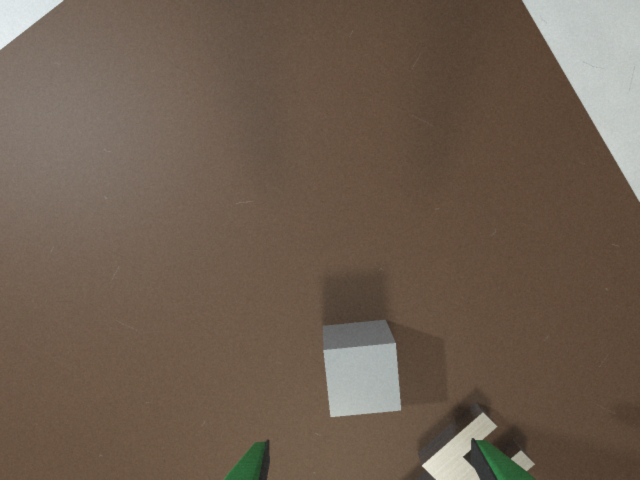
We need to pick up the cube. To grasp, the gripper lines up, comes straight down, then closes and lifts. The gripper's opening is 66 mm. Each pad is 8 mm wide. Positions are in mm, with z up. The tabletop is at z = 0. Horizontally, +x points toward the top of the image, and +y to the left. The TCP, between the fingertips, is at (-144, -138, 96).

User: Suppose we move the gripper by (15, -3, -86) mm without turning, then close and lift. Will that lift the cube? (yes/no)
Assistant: no
